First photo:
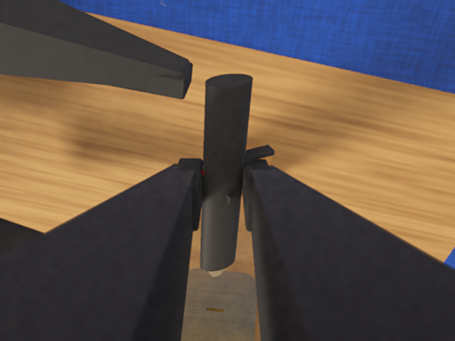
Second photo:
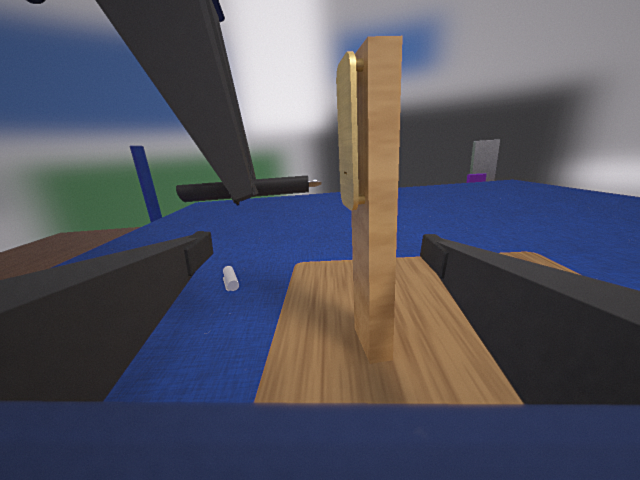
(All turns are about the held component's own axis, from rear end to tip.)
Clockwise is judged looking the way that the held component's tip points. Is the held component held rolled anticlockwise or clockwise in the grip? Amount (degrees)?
28° anticlockwise

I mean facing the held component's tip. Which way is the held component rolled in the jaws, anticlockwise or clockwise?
Clockwise

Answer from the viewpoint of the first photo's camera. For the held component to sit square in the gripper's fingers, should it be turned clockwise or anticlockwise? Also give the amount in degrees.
28° clockwise

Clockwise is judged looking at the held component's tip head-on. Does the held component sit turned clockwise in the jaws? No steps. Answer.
Yes
